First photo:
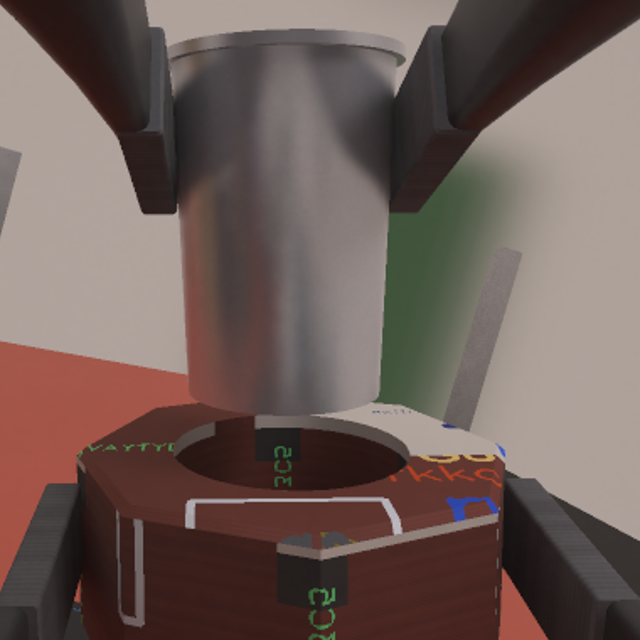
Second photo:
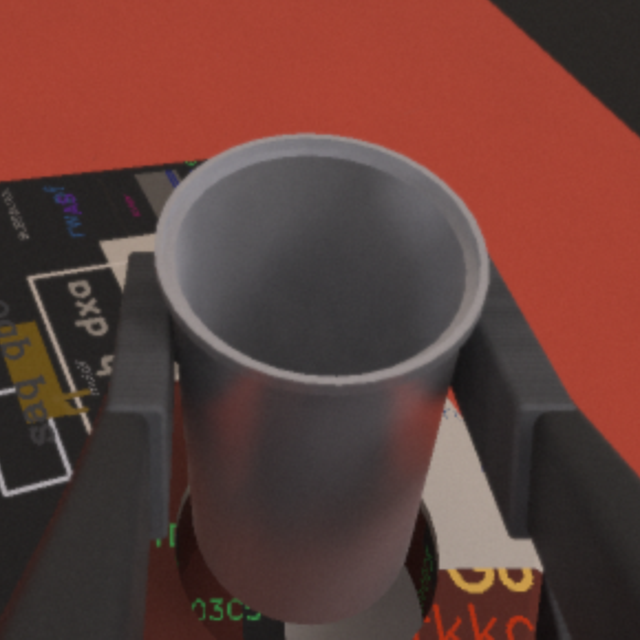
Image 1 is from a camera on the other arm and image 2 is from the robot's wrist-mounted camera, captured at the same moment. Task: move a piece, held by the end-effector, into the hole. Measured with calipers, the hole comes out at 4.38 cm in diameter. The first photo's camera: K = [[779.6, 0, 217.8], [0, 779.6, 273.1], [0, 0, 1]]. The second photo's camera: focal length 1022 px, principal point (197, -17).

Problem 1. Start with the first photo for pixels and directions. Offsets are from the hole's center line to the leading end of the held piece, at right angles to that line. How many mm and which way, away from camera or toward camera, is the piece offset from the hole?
2.2 mm toward the camera.
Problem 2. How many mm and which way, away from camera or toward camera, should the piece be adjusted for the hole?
2.2 mm away from the camera.
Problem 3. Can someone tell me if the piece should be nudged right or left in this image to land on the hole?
It should be nudged right.
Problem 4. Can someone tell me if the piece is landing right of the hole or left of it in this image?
It's landing left of it.
